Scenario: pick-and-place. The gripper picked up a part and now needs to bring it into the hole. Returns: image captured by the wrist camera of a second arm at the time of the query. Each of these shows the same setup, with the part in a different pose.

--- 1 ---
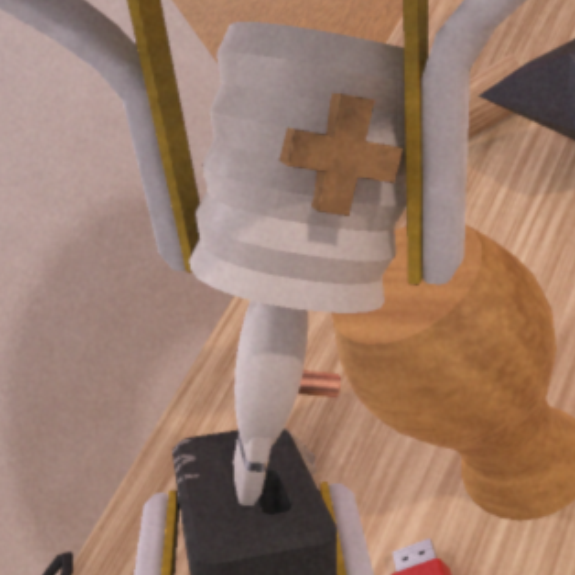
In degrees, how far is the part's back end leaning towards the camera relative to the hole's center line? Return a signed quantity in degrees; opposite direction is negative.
-3.2
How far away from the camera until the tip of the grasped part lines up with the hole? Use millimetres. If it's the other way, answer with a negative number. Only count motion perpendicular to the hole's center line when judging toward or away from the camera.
1
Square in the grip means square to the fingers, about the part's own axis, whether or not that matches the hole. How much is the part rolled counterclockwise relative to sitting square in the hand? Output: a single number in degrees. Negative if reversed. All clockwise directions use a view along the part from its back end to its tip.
32.9
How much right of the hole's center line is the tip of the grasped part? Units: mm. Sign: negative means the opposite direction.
-3
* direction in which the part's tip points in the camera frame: [-0.16, 0.91, 0.38]

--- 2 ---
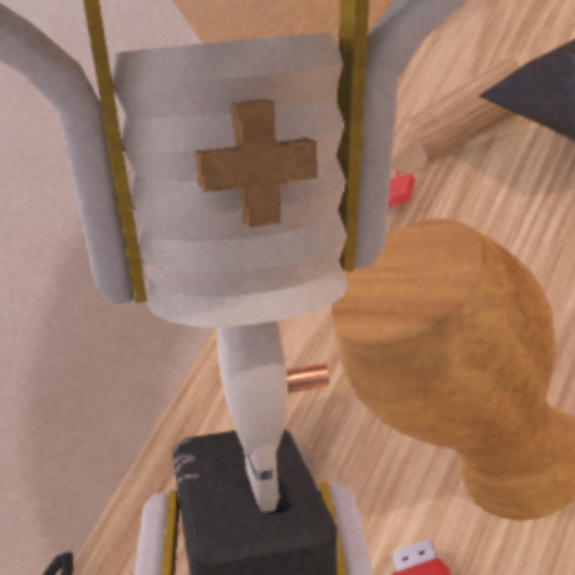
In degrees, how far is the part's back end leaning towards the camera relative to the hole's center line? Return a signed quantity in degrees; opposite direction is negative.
-0.1
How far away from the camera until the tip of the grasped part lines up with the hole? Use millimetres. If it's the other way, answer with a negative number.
2
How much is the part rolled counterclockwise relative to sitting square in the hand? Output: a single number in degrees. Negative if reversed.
0.0
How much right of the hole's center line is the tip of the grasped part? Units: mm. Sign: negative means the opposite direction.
-1
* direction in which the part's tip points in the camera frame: [0.09, 0.89, 0.44]

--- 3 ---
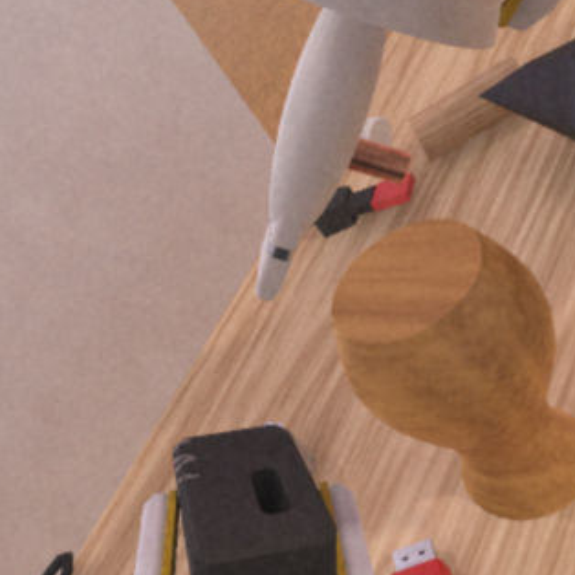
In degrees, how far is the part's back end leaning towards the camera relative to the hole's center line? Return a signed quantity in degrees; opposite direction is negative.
14.5
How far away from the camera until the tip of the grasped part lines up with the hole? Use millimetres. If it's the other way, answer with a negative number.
3
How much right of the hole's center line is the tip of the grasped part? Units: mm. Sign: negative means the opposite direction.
1
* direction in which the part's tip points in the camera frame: [-0.26, 0.73, 0.63]

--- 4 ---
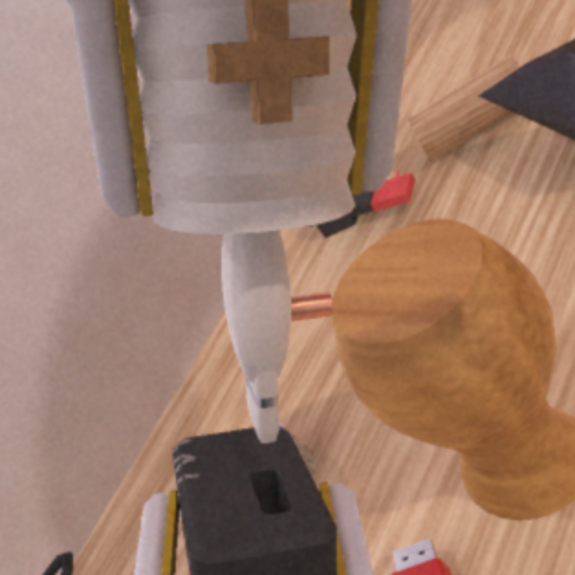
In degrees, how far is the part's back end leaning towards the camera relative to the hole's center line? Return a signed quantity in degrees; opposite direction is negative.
0.0
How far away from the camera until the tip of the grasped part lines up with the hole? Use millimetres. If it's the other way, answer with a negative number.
-2
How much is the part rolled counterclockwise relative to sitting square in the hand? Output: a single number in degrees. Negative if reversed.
0.0
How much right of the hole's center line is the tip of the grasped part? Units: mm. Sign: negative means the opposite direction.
0
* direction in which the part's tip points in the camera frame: [0.06, 0.89, 0.44]

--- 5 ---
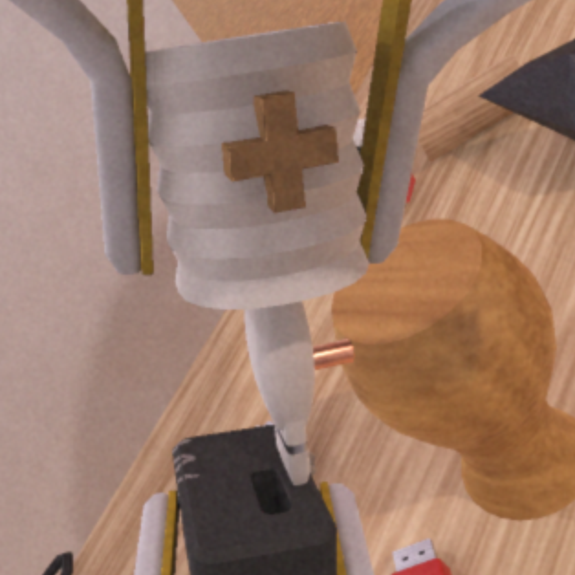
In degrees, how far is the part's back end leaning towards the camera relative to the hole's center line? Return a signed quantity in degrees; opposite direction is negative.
1.2
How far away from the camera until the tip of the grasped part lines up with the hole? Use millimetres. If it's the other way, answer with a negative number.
-3
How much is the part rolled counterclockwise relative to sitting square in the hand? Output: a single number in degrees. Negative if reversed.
0.0
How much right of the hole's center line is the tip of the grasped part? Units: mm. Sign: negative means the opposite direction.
3
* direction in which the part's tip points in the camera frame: [0.14, 0.88, 0.46]

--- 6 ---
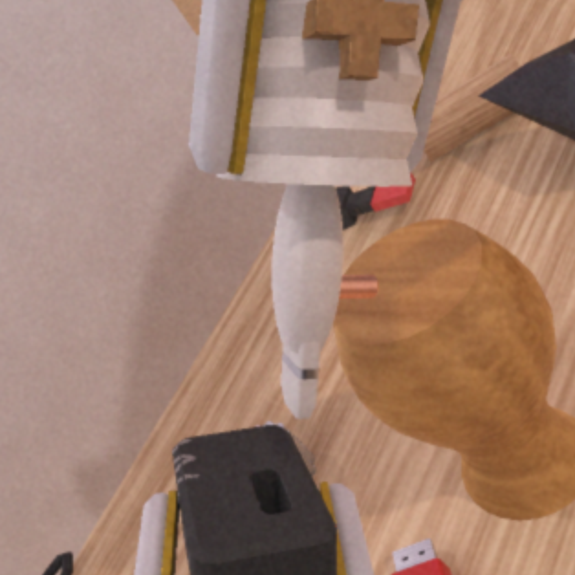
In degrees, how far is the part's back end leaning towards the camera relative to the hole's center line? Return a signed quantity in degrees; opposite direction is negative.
-7.7
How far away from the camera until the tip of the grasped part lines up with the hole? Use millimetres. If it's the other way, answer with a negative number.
-3
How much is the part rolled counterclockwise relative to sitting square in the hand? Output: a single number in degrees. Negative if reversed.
-22.4
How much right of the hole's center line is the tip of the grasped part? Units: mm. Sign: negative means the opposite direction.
4
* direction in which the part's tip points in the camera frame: [-0.03, 0.95, 0.32]

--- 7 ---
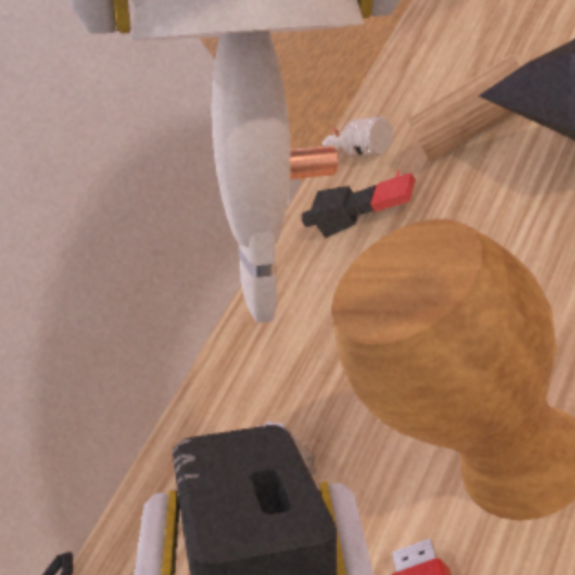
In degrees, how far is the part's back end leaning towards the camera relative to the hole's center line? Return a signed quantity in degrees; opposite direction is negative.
0.0
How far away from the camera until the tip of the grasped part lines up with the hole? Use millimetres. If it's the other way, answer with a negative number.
0
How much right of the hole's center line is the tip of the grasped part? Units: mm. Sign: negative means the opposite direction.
0
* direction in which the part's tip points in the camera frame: [0.06, 0.89, 0.44]

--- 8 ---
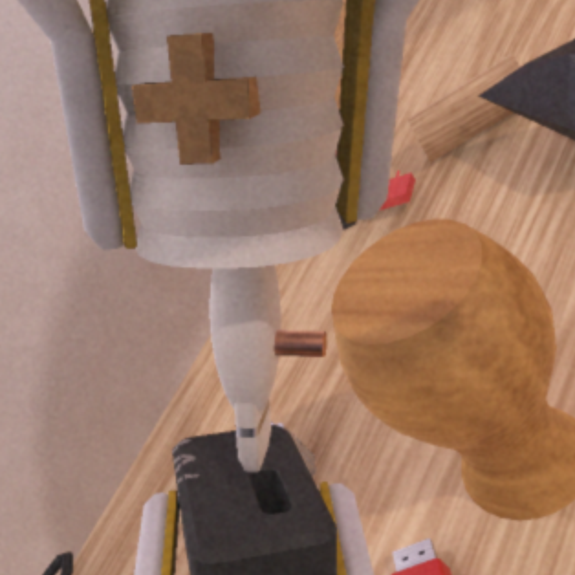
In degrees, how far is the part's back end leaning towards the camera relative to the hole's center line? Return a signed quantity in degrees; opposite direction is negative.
0.0
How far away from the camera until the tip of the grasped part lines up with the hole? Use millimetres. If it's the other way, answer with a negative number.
0
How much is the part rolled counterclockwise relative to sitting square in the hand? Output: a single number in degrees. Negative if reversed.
-25.3
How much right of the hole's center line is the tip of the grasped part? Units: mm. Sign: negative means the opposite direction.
-1
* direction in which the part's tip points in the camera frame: [0.06, 0.89, 0.44]
